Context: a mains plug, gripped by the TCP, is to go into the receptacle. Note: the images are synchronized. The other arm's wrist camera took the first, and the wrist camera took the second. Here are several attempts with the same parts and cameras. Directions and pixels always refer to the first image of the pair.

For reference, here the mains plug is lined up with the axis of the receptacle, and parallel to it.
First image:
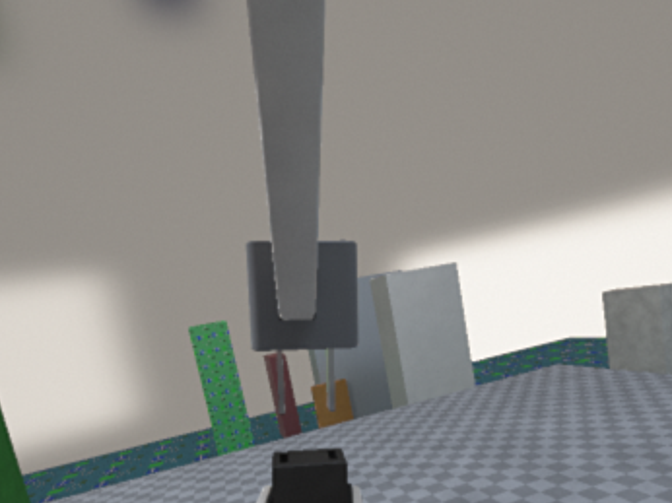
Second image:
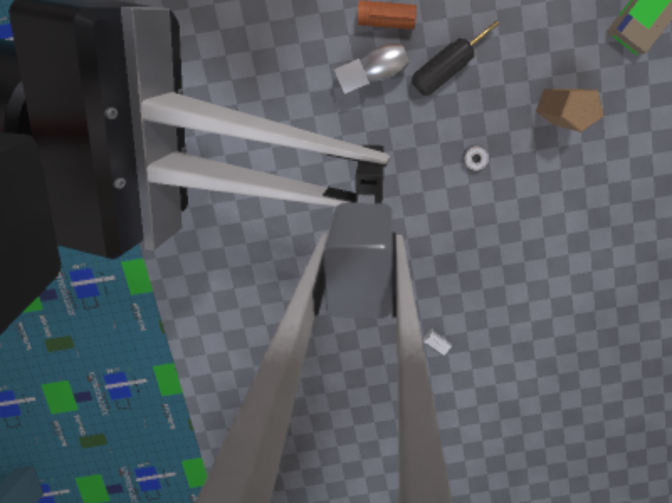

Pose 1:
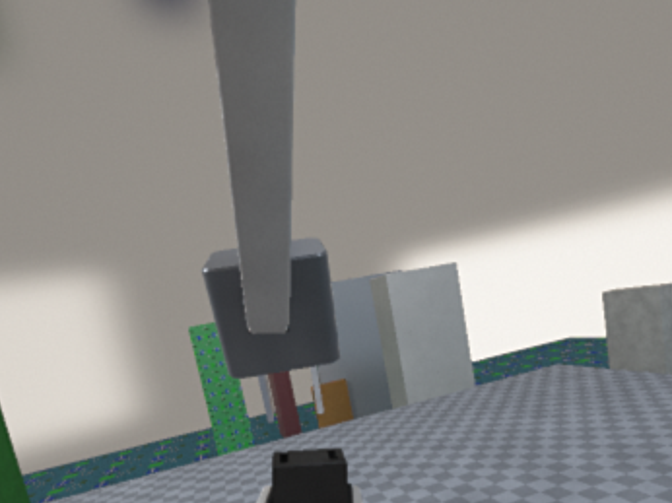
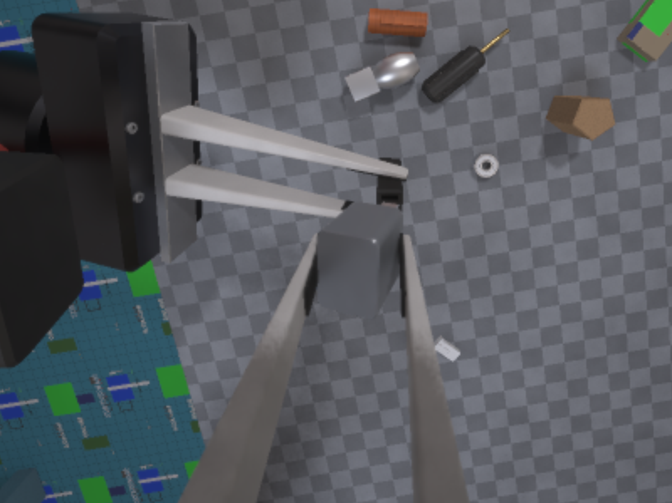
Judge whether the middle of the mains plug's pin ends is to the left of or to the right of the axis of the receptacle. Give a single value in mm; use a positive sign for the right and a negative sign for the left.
-2.9
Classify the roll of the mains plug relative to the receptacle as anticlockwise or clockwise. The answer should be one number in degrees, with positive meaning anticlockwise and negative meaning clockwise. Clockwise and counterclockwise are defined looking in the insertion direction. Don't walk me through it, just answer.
0.0

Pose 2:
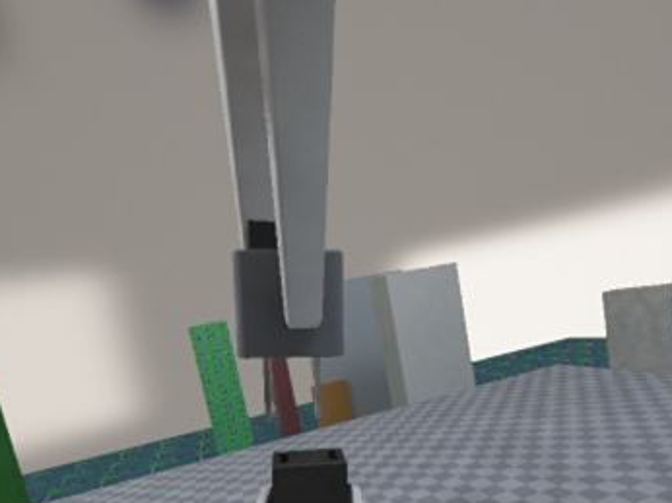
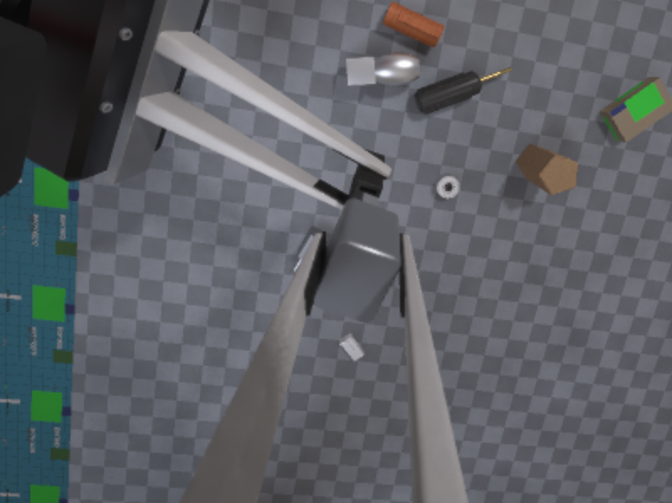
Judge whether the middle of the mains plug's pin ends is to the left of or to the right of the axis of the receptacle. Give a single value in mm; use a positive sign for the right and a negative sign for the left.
-3.4
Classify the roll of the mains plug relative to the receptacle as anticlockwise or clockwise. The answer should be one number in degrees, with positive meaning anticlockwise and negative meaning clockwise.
-2.2

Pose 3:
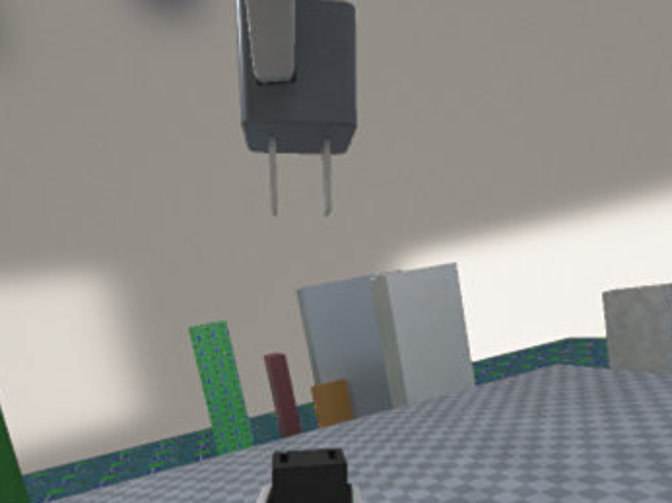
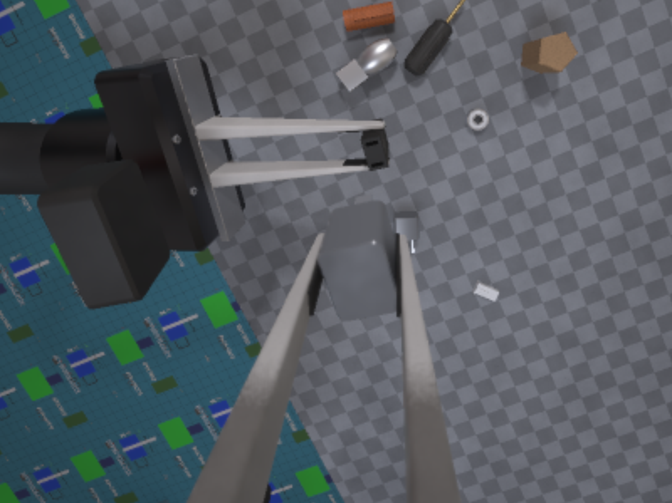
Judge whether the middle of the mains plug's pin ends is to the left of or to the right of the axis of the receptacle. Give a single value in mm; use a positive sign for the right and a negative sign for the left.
0.3
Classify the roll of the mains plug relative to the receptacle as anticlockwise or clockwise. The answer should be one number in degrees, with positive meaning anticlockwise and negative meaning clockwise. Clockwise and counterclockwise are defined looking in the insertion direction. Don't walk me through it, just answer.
0.0

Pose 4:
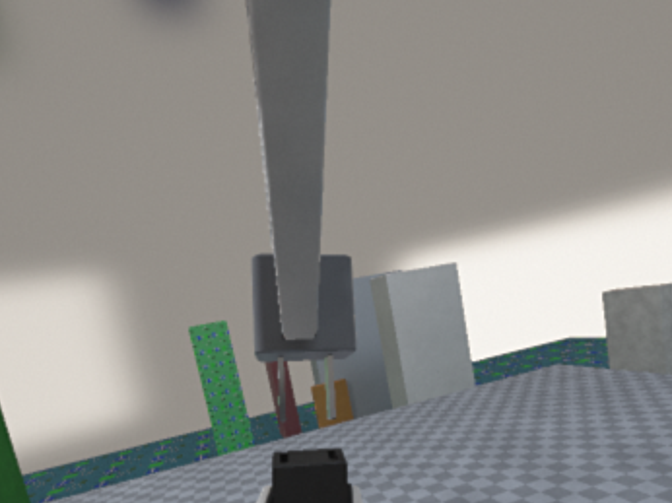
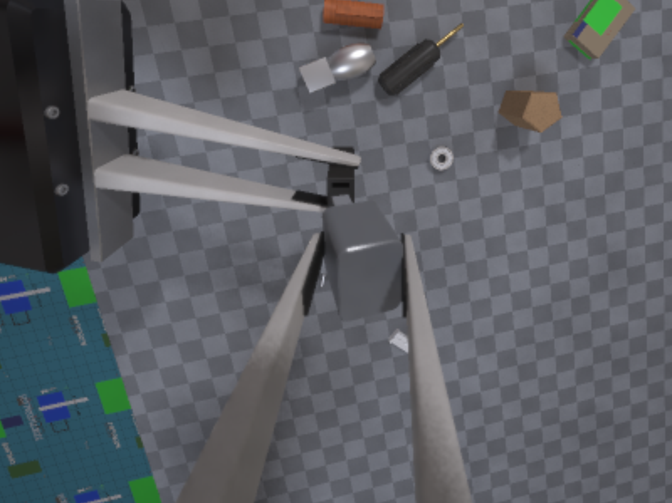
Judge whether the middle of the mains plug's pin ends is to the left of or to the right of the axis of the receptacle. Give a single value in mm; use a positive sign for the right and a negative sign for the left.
0.0
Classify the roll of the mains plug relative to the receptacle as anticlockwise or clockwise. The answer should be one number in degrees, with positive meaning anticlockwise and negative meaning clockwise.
2.0

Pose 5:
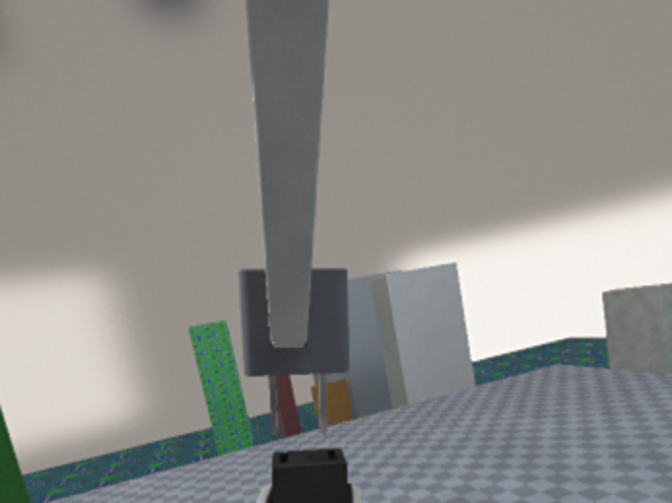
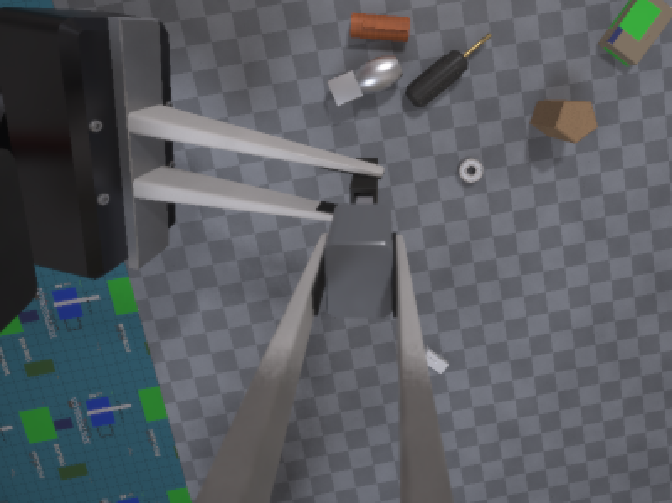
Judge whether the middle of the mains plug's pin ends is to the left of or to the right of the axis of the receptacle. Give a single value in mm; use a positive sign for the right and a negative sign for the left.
-2.2
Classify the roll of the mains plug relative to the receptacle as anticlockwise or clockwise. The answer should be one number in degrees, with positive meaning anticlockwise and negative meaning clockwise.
0.0
